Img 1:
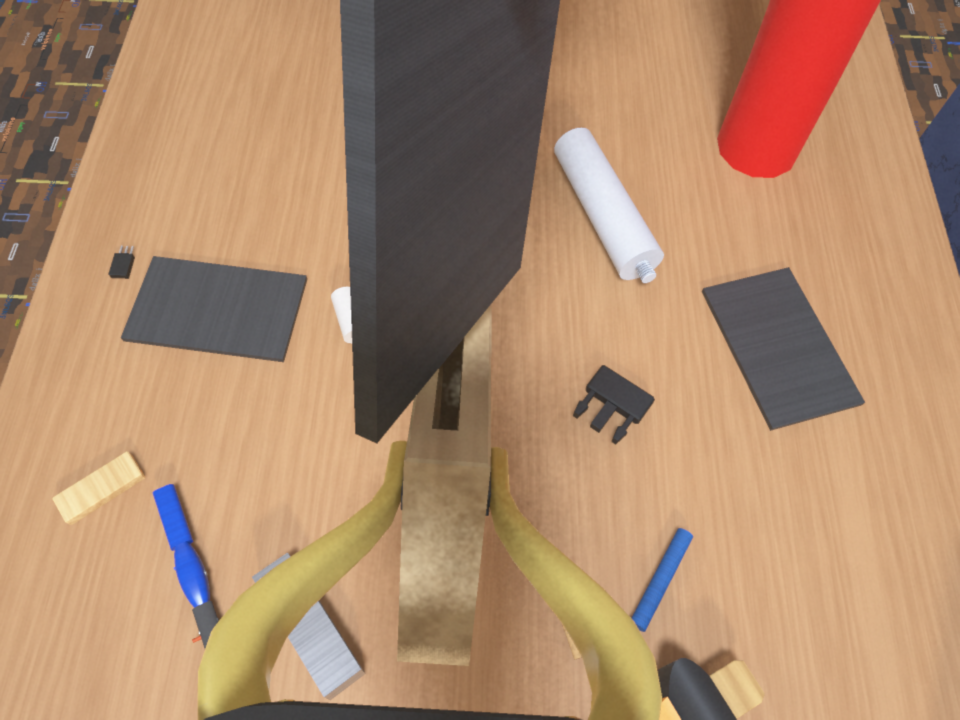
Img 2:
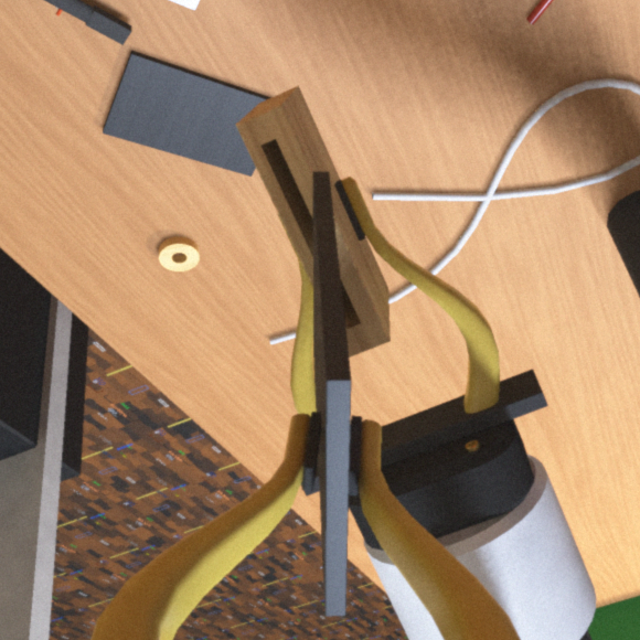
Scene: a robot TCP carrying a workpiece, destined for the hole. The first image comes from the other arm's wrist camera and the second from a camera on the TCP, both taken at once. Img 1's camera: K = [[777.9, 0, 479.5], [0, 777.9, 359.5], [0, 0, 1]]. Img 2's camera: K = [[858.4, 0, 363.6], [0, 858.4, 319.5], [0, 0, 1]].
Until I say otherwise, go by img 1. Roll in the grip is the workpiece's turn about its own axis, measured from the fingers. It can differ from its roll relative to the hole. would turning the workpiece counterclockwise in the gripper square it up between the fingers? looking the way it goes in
no

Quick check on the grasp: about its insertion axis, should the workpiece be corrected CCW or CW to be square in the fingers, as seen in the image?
CW

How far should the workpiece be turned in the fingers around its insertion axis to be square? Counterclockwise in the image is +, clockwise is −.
-4°

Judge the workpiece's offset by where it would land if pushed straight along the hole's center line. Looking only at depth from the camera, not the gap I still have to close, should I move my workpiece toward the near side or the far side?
Toward the far side.

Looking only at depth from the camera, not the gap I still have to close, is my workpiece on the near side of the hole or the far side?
It's on the near side.

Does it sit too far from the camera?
No.

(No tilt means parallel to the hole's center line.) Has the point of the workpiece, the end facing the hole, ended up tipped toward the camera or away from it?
Away from it

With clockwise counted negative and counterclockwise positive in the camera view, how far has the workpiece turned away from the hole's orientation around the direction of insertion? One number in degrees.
-25°

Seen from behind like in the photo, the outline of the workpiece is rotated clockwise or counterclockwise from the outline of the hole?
clockwise

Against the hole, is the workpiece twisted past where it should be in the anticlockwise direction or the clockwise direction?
clockwise

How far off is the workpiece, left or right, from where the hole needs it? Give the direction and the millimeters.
0.9 mm left

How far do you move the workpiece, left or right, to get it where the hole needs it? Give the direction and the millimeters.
0.9 mm right
